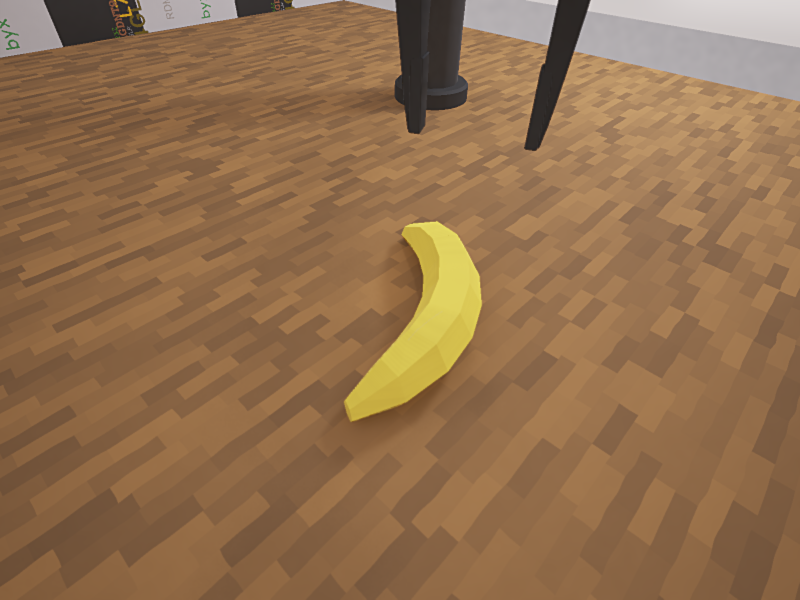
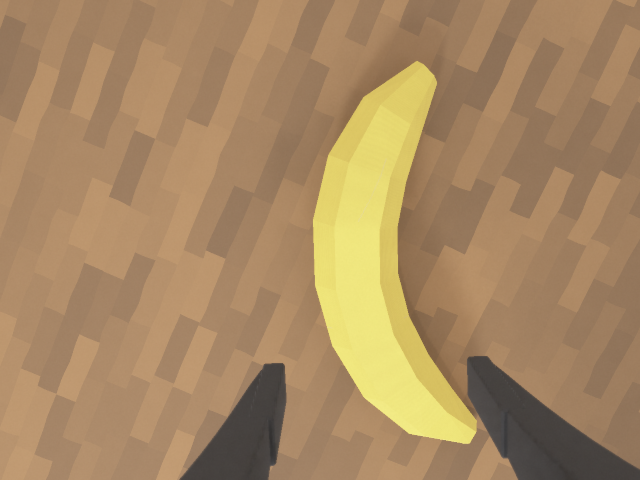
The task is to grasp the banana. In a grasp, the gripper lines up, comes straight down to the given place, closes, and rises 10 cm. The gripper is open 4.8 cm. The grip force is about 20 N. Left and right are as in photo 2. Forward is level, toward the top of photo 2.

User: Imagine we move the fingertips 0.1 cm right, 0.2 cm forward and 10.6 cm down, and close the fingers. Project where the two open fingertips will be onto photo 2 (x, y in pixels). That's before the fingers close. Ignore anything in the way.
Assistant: [305, 284] and [414, 280]

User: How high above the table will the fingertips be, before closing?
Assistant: 0.7 cm

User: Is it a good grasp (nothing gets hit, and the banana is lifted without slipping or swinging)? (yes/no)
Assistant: yes

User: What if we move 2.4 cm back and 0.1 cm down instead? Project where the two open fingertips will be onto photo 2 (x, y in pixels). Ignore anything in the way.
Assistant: [286, 465] and [462, 460]

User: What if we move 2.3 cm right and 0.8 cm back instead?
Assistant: [373, 410] and [553, 404]
